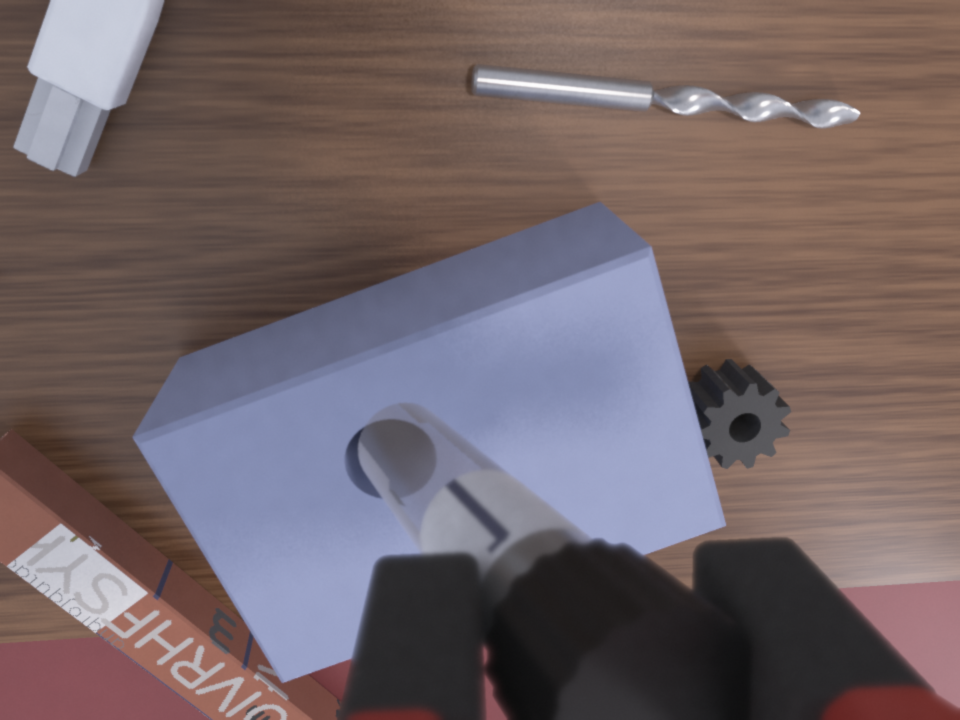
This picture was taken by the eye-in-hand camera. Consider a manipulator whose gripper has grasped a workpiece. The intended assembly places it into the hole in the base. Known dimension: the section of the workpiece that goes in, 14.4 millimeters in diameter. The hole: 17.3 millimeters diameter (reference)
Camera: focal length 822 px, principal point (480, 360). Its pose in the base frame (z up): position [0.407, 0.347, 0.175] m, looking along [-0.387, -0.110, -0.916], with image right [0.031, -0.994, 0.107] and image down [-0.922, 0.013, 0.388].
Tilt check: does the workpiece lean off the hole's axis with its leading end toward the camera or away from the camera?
away
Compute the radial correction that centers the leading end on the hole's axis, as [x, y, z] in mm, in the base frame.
[-14.0, 1.7, 0.0]
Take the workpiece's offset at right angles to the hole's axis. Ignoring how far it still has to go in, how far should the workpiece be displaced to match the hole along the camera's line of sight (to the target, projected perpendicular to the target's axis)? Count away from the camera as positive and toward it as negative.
+13.9 mm
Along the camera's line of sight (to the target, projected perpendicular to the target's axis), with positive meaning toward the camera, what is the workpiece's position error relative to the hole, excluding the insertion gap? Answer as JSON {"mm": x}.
{"mm": 13.9}
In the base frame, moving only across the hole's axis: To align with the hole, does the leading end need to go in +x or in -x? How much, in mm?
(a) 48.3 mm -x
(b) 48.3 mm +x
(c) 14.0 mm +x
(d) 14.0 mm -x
d
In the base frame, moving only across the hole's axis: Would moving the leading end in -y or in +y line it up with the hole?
+y
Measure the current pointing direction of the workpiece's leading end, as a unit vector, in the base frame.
[-0.22, 0.22, -0.95]
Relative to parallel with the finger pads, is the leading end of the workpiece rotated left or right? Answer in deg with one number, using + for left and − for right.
+18.0
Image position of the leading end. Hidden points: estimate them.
(401, 445)
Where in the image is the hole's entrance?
(390, 460)
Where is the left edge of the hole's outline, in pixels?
(344, 461)
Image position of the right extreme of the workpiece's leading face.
(440, 441)
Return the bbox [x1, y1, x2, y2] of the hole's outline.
[344, 419, 436, 499]
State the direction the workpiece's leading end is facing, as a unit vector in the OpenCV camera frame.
[-0.33, -0.16, 0.93]
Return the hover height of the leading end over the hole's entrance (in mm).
19.8 mm
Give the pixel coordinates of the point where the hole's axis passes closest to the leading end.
(391, 519)
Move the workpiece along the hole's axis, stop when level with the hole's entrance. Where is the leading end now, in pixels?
(399, 392)
